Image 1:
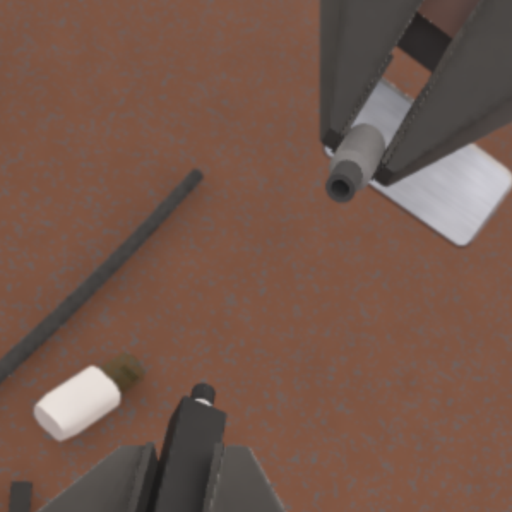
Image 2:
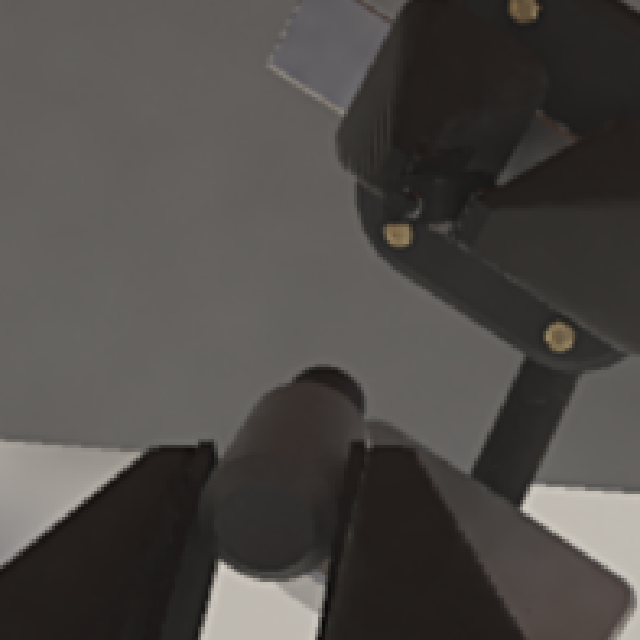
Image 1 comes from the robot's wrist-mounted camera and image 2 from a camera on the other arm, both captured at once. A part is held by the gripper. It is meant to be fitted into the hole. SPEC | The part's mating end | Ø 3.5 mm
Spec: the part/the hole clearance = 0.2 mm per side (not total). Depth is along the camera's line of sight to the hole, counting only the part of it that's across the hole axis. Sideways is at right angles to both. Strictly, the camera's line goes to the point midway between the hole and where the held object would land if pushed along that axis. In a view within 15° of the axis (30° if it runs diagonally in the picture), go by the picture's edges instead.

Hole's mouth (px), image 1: [340, 188]
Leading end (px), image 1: [203, 391]
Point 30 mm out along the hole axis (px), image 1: [298, 263]
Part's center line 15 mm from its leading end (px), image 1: [188, 461]
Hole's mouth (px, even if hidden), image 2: [325, 403]
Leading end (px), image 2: [395, 205]
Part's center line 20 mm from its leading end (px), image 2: [443, 196]
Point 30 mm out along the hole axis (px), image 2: [376, 300]
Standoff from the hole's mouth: 68.5 mm
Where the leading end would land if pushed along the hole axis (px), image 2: [289, 392]
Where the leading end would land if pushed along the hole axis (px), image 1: [326, 184]
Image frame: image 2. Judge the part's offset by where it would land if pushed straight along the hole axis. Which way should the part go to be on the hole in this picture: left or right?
right
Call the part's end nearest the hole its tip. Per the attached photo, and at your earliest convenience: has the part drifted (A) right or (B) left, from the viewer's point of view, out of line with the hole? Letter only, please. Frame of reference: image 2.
B
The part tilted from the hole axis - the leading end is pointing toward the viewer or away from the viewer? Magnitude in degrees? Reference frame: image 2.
Toward, 2°
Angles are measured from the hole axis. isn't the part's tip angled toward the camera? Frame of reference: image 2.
yes
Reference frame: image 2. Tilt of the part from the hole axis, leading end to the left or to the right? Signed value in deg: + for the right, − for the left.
-14
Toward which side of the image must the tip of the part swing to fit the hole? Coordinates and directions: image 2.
Right
